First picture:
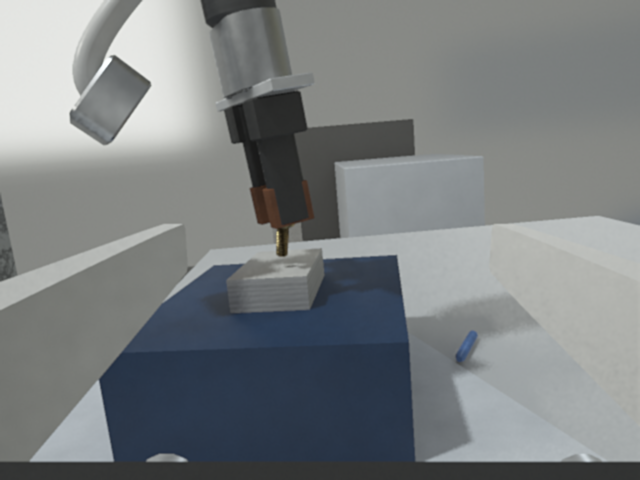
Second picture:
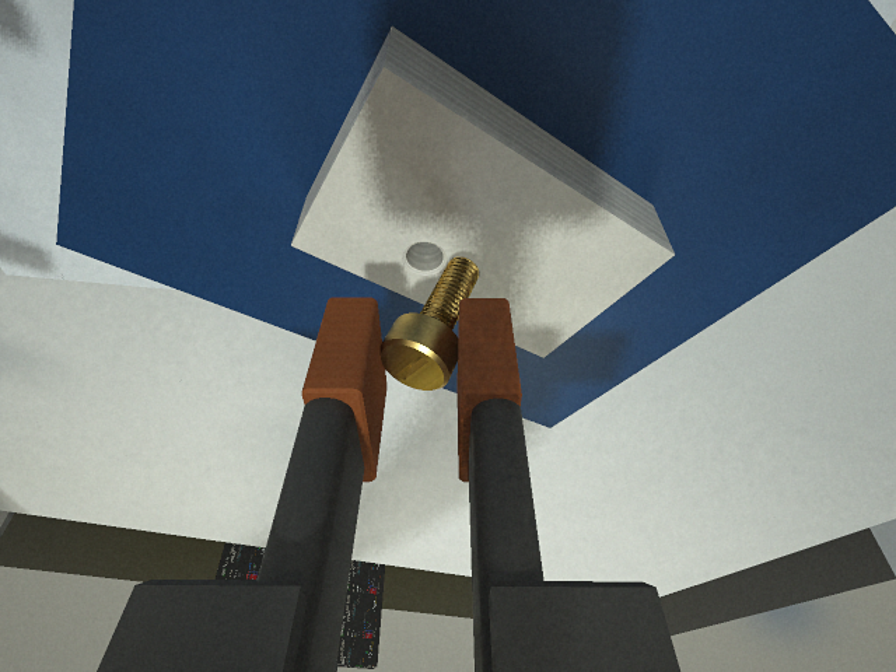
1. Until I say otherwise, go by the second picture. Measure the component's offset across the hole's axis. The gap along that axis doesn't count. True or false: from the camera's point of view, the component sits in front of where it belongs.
True
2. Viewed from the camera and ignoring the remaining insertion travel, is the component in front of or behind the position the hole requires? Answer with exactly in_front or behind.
in_front
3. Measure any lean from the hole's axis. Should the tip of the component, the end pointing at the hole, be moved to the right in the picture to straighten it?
No
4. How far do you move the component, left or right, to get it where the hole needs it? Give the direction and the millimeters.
9.5 mm left
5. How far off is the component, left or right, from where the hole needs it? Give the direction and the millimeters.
9.5 mm right
